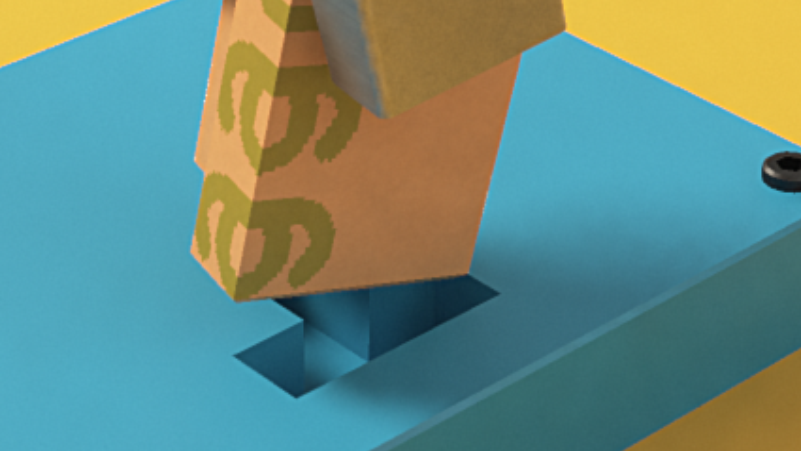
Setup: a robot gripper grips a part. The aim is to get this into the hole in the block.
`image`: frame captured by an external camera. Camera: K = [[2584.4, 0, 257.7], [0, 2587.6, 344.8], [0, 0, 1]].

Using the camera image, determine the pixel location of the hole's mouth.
[310, 287]
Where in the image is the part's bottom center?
[287, 229]
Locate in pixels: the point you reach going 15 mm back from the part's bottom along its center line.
[320, 66]
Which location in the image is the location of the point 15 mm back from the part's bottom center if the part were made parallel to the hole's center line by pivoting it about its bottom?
[285, 70]
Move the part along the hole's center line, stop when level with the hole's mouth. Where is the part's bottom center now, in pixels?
[287, 266]
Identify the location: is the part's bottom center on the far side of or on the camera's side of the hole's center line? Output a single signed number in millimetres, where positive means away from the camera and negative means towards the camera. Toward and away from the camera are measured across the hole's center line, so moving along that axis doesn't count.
3.3
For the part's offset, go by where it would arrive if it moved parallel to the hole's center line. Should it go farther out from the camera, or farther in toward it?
Farther in toward the camera, 3.3 mm.
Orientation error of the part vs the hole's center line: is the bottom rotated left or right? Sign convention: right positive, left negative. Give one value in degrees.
-11
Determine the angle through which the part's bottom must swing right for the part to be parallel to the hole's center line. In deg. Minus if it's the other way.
11
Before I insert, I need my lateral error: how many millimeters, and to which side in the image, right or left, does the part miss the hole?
1.9 mm, left
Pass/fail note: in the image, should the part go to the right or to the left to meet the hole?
To the right
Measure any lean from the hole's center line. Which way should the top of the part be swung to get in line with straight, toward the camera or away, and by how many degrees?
Toward the camera, 4°
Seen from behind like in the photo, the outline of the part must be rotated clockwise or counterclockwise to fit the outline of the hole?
counterclockwise
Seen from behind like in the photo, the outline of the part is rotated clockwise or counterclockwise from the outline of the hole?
clockwise
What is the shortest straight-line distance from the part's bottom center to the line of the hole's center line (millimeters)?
3.8 mm
